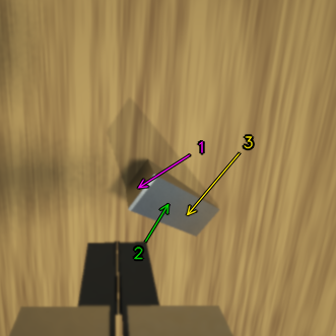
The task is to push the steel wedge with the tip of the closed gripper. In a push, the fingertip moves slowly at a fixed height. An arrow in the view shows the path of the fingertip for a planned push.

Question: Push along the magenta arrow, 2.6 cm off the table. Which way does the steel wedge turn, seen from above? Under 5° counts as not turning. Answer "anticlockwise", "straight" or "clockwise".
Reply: anticlockwise
